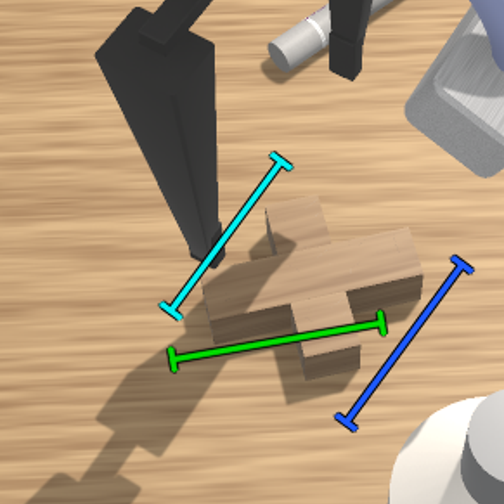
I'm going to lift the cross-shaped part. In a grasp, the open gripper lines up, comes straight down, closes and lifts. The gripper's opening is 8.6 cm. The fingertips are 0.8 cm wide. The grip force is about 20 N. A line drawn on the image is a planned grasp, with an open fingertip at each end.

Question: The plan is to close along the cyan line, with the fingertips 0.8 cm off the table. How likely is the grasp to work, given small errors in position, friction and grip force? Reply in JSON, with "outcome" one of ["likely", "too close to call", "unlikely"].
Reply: {"outcome": "unlikely"}
